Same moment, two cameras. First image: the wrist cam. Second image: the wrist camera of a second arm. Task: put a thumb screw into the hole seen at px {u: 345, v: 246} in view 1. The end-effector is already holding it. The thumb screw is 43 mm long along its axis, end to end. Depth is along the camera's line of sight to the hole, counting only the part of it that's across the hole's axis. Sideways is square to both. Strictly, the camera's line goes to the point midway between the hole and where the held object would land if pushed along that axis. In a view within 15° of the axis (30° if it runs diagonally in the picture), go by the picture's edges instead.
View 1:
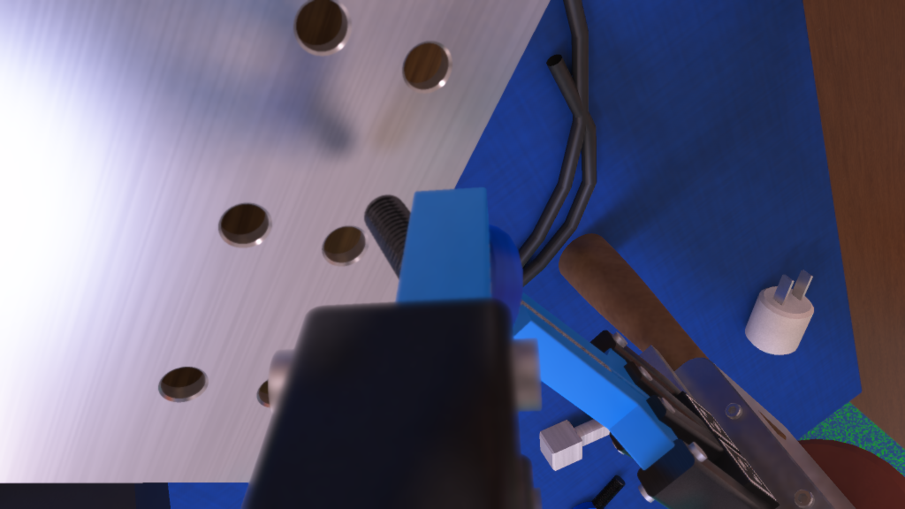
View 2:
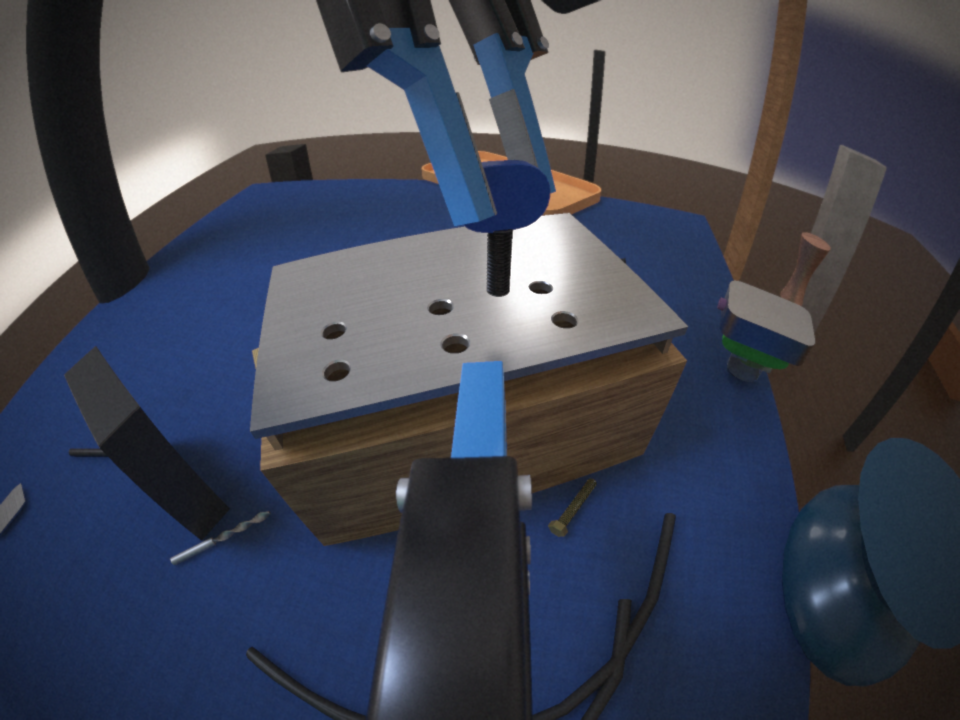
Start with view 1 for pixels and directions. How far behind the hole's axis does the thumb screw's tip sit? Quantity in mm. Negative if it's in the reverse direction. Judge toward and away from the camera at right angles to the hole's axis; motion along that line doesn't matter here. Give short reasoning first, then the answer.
View 1: tip at (384, 213), hole at (345, 246)
View 2: tip at (498, 290), hole at (455, 343)
Let g be the gap along the axis, d the offset away from view 1's camera, and s the offset to the right in view 1
s ≈ 9.7 mm
In view 1 it looks -2.2 mm out along the axis: 0.6 g + 0.8 d - 0.04 s = -2.2
In view 2 it looks 16.0 mm out along the axis: 0.75 g - 0.58 d - 0.33 s = 16.0
Solving: g = 15.1 mm, d = -13.6 mm
Answer: -13.6

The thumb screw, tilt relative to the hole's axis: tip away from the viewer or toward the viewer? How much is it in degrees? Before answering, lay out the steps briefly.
If it were straight, the thumb screw would be seen about 36° from end-on
It's seen about 34° from end-on
Its back end leans 36 - 34 = 2° toward the viewer, so its tip points away from the viewer
Answer: 2° away
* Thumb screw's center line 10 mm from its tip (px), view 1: (402, 240)
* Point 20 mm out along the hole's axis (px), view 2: (451, 294)
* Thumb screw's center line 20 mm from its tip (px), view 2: (500, 235)
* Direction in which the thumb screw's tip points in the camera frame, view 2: [-0.01, 0.74, 0.67]
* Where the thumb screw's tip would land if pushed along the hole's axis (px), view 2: (497, 326)
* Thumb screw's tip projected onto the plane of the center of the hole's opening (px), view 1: (360, 174)

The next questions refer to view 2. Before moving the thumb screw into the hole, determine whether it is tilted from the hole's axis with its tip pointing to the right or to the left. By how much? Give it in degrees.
1° left

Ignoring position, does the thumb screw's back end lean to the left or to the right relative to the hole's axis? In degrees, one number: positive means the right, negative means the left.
1
